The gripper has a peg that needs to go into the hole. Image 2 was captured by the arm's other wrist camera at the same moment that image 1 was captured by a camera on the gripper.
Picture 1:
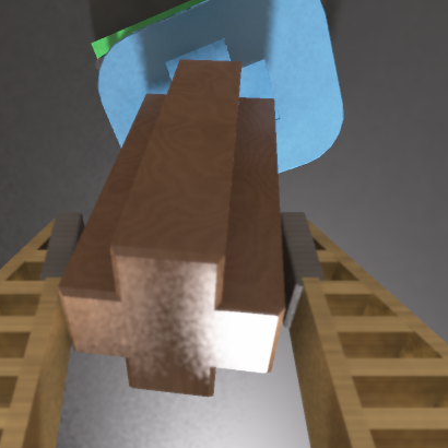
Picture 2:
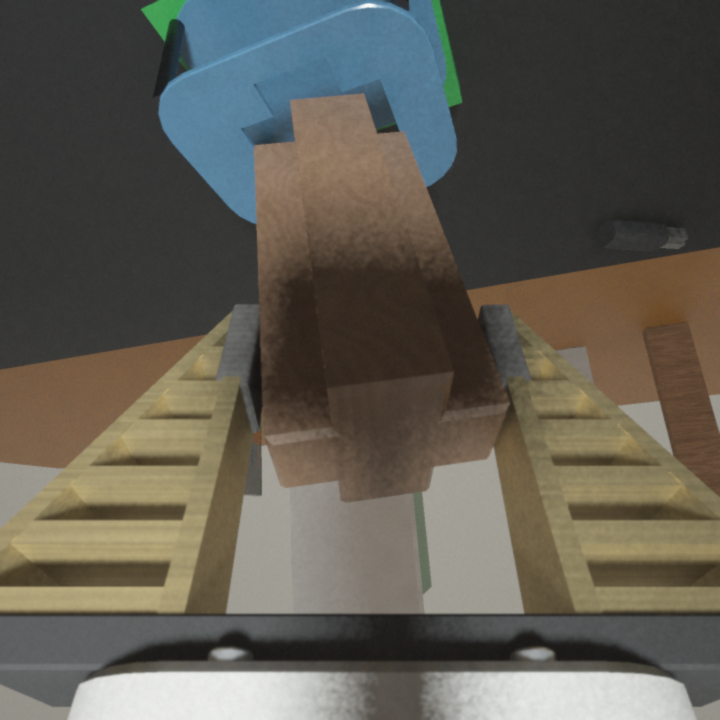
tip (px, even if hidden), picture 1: (208, 122)
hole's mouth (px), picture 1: (214, 112)
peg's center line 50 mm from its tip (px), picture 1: (192, 206)
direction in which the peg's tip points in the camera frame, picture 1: [0.14, -0.66, 0.73]
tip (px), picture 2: (331, 167)
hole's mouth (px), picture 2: (322, 133)
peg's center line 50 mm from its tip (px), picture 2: (355, 285)
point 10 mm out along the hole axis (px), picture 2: (322, 158)
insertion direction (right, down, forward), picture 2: [-0.02, -0.91, 0.42]
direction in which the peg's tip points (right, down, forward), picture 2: [-0.14, -0.78, 0.61]
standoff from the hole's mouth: 0.0145 m
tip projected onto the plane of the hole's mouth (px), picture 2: (331, 132)
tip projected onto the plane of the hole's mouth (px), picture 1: (206, 113)
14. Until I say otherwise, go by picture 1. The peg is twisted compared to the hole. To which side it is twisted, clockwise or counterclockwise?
Clockwise
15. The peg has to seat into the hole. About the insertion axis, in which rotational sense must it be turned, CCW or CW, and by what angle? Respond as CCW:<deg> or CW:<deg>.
CCW:21
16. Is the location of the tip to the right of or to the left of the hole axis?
left
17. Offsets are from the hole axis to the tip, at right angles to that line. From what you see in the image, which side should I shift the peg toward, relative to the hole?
The right
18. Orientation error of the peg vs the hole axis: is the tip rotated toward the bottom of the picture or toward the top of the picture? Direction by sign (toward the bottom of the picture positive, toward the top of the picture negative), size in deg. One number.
-13
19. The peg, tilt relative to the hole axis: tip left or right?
right
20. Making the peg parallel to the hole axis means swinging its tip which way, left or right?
left
